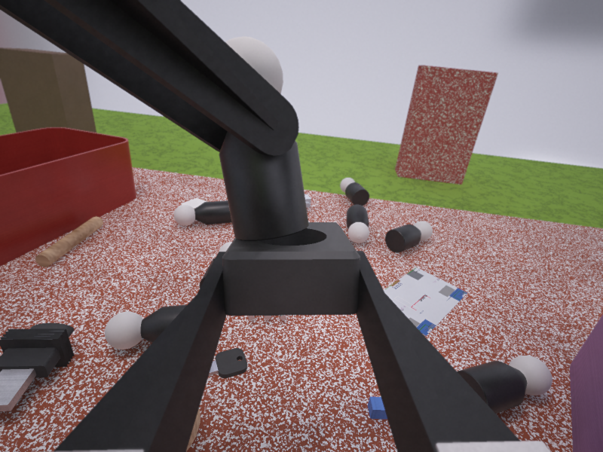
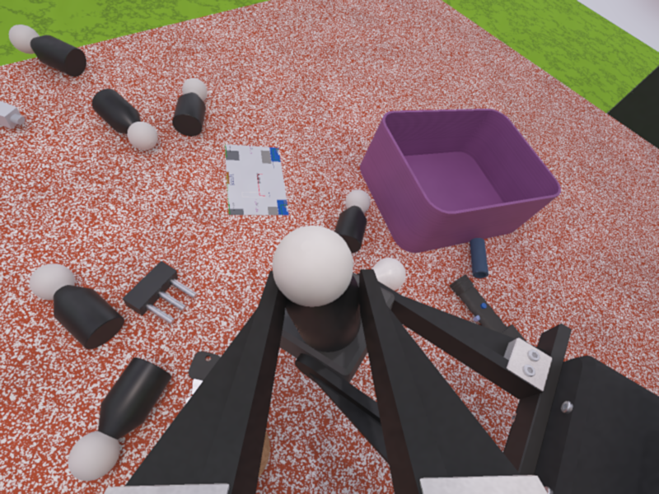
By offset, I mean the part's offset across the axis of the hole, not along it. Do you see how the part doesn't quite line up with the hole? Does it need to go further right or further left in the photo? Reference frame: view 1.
It needs to go further right.

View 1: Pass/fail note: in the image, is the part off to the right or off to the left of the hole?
Off to the left

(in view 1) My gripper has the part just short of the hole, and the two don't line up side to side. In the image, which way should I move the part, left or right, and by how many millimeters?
Right, 7 mm

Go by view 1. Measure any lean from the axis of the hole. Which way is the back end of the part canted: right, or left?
It's canted left.

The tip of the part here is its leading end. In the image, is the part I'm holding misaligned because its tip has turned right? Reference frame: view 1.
Yes

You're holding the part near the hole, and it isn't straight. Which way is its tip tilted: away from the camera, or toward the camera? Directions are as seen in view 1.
toward

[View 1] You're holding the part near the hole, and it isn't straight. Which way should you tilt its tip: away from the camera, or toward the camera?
away

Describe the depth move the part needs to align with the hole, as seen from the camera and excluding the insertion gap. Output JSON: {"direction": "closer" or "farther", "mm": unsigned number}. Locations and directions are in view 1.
{"direction": "farther", "mm": 4}

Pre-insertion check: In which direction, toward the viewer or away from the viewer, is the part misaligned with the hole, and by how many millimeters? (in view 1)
Toward the viewer, 4 mm
